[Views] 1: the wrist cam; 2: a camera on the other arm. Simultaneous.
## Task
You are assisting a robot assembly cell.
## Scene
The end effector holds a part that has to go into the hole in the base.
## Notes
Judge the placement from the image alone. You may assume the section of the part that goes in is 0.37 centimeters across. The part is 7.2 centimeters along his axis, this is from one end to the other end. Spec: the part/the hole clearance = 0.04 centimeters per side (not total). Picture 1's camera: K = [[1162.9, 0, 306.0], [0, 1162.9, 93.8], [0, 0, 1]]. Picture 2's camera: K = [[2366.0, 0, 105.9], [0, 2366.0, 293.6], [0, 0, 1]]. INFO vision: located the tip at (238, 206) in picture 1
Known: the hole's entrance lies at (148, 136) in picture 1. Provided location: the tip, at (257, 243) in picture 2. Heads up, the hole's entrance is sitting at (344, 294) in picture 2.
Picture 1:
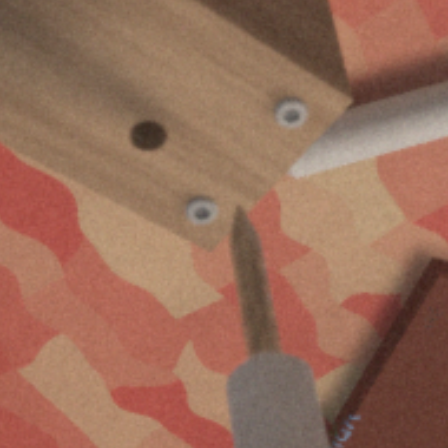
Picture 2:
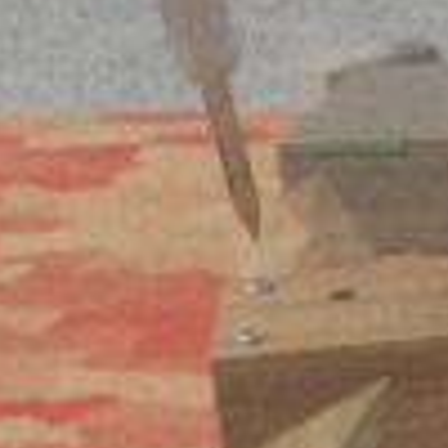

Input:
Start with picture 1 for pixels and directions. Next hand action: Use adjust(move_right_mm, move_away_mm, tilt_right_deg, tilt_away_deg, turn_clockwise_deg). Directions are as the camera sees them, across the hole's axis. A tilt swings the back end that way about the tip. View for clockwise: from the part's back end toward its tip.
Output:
adjust(-10.4, -3.7, -4, -6, 0)
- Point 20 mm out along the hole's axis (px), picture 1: (146, 244)
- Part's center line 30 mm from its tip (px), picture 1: (276, 421)
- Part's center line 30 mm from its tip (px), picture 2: (200, 31)
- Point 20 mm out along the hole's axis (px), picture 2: (326, 155)
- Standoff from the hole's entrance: 10 mm
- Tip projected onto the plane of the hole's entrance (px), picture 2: (267, 312)
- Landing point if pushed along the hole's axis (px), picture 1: (234, 156)

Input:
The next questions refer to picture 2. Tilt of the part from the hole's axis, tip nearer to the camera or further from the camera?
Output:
Nearer

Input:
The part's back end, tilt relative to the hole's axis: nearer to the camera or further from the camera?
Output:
Further

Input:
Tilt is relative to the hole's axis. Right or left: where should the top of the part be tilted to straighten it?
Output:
right

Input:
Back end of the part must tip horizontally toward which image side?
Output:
Right
